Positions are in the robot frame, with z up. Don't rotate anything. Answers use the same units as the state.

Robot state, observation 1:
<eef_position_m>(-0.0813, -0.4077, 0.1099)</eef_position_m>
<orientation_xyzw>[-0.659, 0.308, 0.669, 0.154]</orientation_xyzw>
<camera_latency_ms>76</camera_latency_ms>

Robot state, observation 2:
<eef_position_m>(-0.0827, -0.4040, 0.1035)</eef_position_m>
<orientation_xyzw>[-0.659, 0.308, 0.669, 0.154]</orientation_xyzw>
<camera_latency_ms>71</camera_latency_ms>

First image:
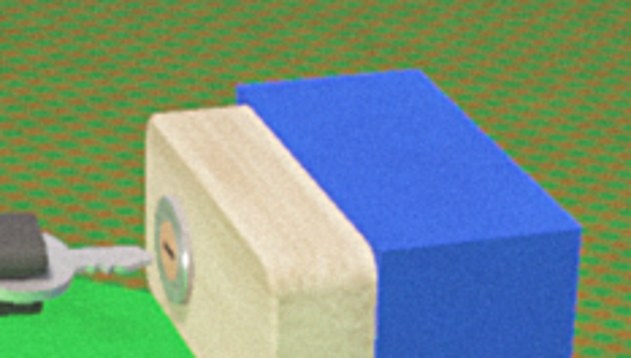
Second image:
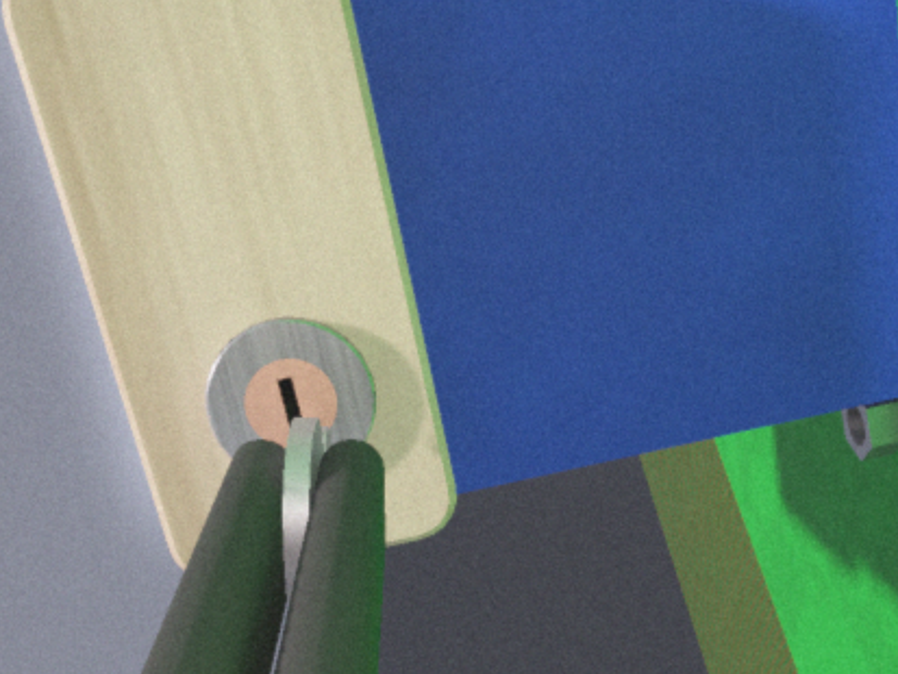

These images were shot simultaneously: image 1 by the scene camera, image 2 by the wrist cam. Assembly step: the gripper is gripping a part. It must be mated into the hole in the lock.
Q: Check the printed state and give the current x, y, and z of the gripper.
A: (-0.0827, -0.4040, 0.1035)
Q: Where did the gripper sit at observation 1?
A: (-0.0813, -0.4077, 0.1099)
